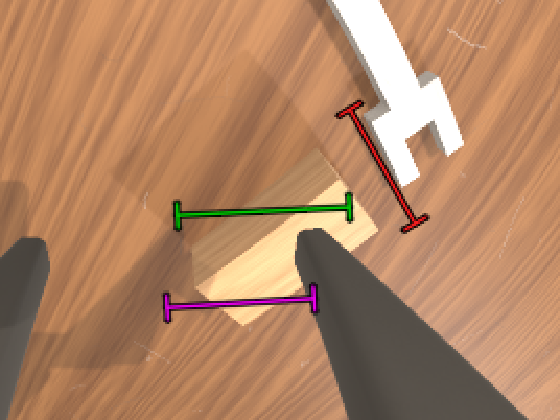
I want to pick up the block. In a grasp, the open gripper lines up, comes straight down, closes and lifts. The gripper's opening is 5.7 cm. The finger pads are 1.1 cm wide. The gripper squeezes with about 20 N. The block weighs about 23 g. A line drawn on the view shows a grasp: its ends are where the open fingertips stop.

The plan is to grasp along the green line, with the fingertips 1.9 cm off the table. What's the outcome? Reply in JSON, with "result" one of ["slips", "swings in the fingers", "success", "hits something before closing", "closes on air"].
{"result": "hits something before closing"}
